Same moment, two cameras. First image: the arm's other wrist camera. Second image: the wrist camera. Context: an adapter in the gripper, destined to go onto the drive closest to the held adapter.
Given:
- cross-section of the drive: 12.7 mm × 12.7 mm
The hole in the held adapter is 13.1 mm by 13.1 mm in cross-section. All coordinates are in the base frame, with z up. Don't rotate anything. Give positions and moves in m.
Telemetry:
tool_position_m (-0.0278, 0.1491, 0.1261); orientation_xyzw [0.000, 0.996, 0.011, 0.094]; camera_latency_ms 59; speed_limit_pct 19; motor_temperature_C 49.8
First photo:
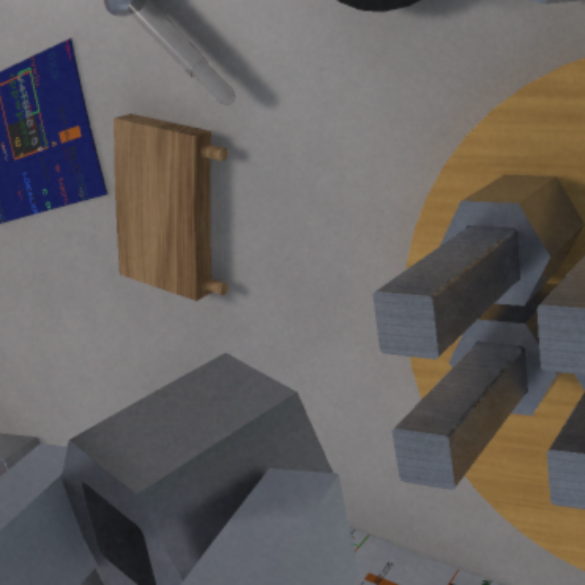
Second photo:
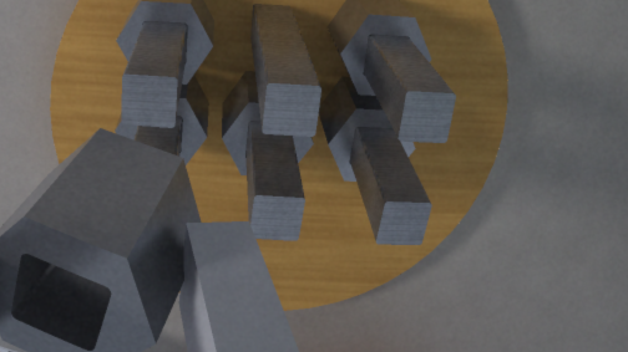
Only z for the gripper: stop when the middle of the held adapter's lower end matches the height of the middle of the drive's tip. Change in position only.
(0.0000, 0.0000, -0.0465)
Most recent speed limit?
19%
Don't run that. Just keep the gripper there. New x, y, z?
(-0.0278, 0.1491, 0.1261)
